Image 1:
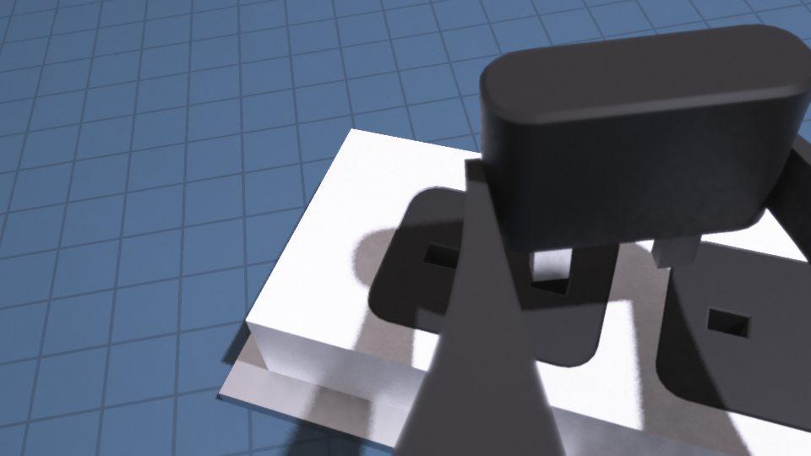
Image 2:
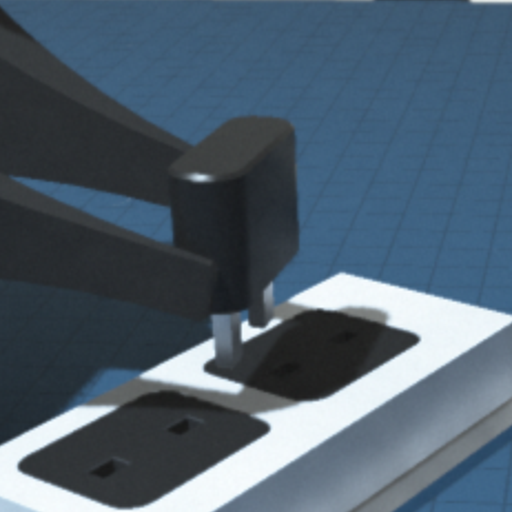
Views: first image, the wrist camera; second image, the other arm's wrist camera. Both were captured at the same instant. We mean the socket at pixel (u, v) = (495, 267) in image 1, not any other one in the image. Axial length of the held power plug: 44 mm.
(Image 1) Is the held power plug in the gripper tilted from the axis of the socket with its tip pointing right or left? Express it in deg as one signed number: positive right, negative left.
2
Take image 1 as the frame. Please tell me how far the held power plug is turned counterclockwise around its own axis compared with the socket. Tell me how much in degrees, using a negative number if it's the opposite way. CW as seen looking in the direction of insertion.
23
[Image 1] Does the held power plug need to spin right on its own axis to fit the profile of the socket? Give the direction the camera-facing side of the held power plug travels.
no
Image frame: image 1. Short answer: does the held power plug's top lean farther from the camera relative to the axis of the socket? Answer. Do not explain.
yes
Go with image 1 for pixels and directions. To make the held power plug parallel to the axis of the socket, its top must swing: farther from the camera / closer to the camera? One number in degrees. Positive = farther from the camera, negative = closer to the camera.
-2
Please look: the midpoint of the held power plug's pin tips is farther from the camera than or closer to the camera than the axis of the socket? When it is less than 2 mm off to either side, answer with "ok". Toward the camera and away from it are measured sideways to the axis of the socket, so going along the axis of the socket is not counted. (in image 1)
closer
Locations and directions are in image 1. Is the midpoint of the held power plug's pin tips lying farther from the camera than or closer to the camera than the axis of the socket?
closer
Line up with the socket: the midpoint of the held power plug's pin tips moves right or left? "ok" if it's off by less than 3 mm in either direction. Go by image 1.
left
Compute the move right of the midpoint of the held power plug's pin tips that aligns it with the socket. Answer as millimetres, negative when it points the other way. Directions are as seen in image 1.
-21
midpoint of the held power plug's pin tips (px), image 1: (609, 266)
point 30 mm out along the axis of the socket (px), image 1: (498, 163)
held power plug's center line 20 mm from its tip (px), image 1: (623, 189)
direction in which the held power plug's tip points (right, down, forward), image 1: [0.10, 0.65, 0.75]
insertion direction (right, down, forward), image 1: [0.08, 0.63, 0.78]
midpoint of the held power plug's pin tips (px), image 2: (246, 342)
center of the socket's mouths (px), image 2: (313, 352)
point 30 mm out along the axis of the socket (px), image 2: (304, 228)
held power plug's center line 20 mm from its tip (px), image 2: (240, 255)
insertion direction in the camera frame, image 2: [0.01, 0.84, 0.54]
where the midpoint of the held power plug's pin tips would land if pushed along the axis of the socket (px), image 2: (250, 384)
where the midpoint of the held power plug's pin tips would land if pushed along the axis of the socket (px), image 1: (602, 297)
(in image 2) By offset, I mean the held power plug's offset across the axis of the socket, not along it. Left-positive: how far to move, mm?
-15 mm
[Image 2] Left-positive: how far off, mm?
15 mm
